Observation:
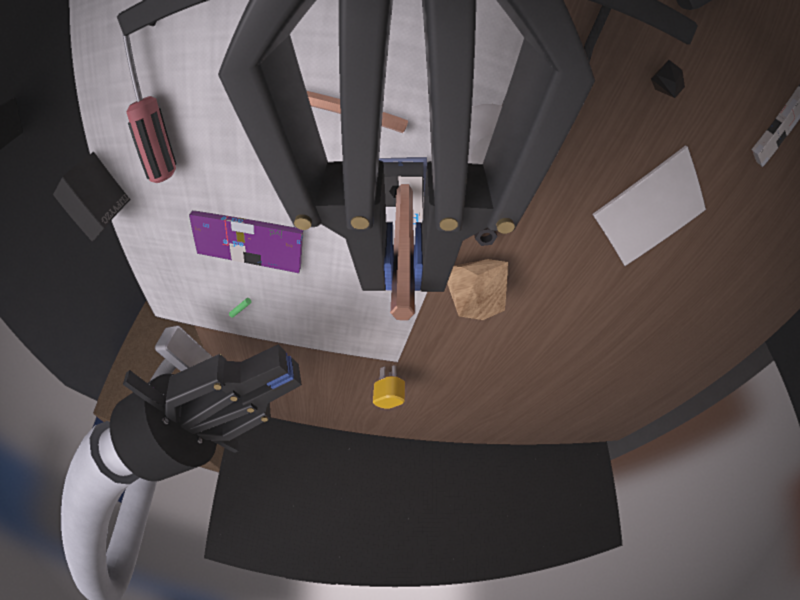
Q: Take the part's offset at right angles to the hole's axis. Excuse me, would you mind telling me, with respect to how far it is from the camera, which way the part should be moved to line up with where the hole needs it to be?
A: Farther from the camera
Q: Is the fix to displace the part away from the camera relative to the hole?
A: Yes
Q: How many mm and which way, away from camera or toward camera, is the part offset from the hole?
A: 2.9 mm toward the camera.
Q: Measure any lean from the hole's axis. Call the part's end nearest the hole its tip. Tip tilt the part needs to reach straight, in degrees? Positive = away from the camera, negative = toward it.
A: -3°
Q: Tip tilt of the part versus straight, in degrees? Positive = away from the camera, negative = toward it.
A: +3°
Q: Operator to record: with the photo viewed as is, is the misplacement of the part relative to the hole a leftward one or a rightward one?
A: Rightward
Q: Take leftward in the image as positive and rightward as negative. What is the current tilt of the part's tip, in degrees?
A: 4°
